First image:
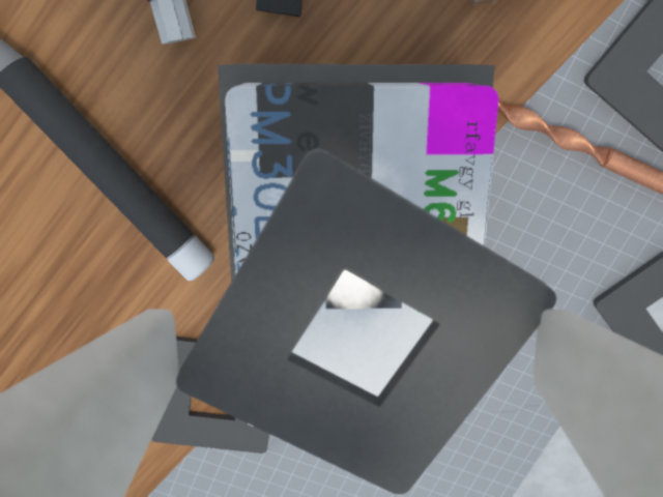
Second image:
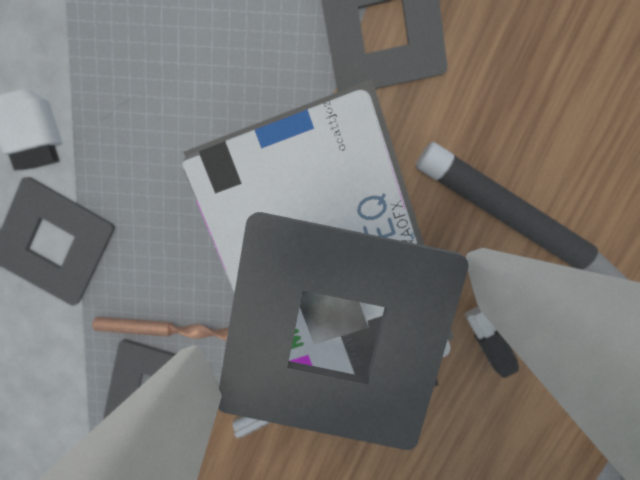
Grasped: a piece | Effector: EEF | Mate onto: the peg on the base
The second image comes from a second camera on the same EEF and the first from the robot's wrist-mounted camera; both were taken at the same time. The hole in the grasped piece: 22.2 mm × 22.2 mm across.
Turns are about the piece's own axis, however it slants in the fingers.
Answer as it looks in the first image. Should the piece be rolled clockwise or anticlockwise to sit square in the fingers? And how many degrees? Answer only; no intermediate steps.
Anticlockwise, 31°
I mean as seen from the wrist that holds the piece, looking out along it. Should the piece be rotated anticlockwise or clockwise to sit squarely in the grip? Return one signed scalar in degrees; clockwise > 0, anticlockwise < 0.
-31
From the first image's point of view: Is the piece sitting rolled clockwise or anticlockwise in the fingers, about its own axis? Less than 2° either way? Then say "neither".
Clockwise
